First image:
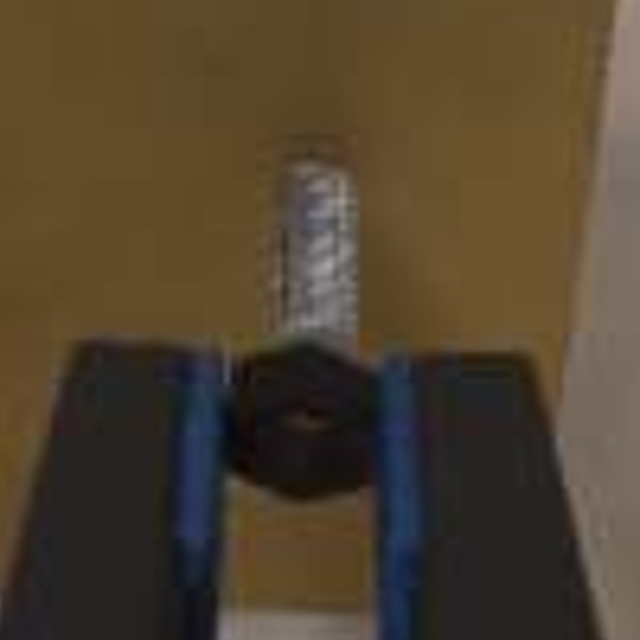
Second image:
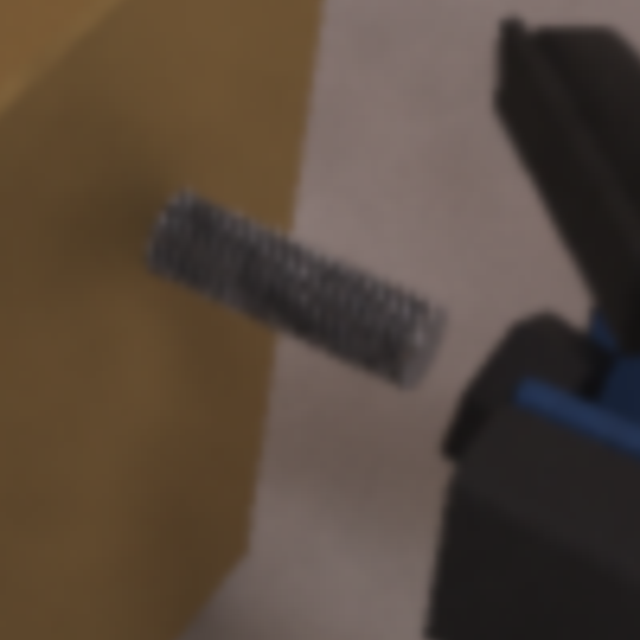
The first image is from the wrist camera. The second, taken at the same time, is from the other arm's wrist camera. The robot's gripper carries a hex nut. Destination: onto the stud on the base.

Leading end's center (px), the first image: (308, 392)
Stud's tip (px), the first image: (316, 354)
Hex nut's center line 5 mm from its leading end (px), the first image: (298, 451)
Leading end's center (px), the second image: (491, 378)
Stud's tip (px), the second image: (427, 349)
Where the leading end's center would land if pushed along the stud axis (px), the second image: (424, 347)
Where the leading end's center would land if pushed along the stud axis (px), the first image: (309, 348)

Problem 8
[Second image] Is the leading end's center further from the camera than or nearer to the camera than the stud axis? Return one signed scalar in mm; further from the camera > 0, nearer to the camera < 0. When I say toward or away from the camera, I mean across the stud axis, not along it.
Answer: -0.7

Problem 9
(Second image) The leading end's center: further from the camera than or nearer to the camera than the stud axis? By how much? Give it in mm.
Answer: Nearer, 0.7 mm

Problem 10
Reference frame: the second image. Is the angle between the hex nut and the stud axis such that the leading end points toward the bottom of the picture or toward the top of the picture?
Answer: Up

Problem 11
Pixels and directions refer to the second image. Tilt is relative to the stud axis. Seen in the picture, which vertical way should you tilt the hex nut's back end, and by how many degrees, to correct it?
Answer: Up, 10°

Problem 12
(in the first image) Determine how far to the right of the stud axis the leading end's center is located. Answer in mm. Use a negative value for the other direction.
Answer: -0.5

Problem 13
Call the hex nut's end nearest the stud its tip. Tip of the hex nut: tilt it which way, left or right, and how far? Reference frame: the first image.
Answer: 6° to the left

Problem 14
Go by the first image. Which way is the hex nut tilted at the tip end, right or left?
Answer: Right
